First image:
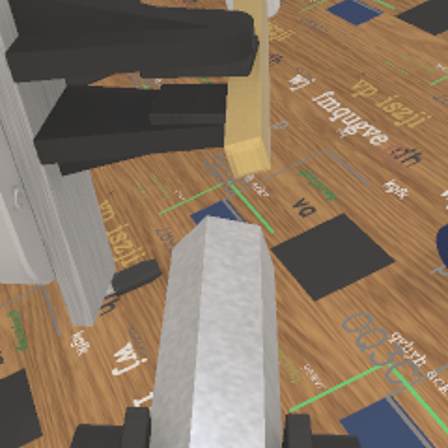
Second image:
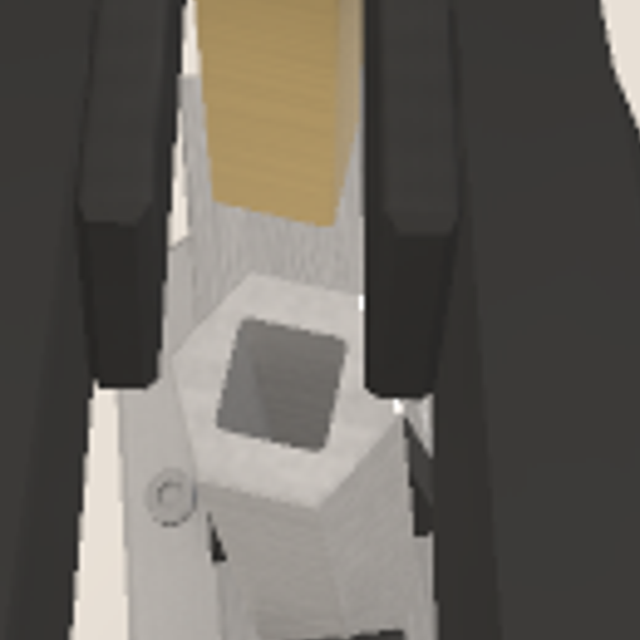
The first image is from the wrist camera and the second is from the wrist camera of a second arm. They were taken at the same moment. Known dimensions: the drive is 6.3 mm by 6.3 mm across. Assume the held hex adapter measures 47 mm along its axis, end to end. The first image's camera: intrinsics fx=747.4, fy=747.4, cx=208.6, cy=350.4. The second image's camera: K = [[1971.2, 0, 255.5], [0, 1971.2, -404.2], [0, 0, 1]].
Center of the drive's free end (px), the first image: (247, 161)
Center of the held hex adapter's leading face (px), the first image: (223, 257)
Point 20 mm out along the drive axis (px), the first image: (245, 236)
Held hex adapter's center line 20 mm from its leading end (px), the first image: (219, 352)
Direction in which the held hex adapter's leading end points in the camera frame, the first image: [0.04, -0.66, 0.75]
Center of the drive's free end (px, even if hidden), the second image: (286, 165)
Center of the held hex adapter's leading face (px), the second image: (281, 383)
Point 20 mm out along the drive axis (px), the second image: (289, 308)
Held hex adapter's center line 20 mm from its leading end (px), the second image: (304, 478)
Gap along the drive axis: 23.8 mm
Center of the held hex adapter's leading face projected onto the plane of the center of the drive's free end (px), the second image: (276, 223)
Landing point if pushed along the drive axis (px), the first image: (228, 165)

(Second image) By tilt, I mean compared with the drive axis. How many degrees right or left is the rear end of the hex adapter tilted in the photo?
4° right.

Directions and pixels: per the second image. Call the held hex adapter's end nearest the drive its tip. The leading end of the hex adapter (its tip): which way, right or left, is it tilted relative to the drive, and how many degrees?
Left, 4°

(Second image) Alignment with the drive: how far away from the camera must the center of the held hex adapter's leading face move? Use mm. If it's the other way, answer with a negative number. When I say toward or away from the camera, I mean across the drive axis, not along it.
3.0

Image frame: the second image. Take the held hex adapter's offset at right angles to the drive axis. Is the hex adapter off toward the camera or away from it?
toward

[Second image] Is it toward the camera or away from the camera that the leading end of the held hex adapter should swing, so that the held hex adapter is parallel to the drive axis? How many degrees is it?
1 degree away

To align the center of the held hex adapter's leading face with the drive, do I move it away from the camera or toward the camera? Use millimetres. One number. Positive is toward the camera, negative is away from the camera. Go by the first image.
0.8

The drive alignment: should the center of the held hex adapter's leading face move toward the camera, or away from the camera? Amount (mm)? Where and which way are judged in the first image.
0.8 mm toward
